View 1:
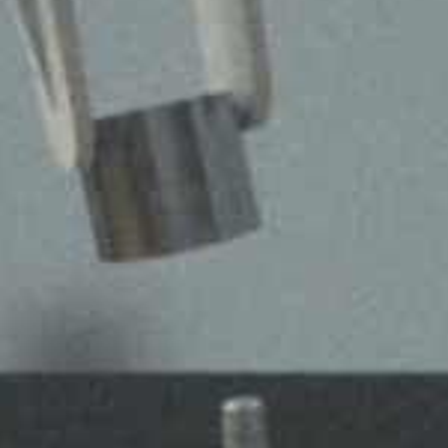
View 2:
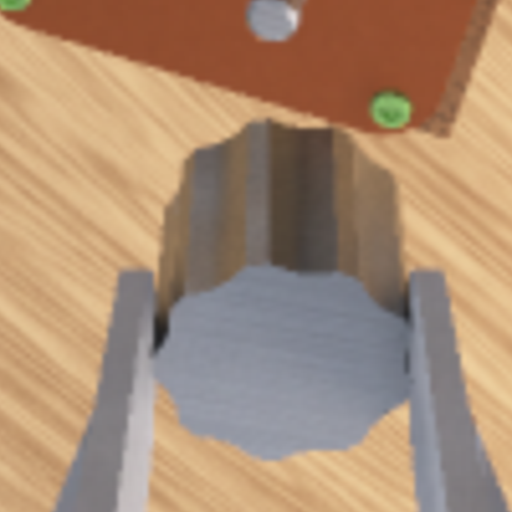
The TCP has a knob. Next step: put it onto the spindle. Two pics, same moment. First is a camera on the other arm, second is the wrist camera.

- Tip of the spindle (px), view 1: (242,400)
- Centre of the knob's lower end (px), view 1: (182,243)
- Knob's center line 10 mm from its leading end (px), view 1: (166,168)
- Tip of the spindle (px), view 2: (270,23)
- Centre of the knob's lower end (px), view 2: (283,211)
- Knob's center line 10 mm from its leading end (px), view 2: (284,292)
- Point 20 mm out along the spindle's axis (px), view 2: (230,152)
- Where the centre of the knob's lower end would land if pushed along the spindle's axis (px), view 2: (318,76)
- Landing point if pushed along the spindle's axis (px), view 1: (190,398)
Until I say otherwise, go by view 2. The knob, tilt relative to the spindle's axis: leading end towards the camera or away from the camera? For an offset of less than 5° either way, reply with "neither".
neither
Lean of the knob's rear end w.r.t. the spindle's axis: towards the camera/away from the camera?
Towards
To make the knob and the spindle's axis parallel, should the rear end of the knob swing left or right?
Left
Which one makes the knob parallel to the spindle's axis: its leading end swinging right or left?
Right
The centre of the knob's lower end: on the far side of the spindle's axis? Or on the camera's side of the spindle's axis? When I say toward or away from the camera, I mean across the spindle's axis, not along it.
Far side
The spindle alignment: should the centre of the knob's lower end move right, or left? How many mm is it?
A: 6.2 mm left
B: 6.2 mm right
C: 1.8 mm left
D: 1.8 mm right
A
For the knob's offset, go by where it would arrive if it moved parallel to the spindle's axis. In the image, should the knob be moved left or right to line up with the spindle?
Left
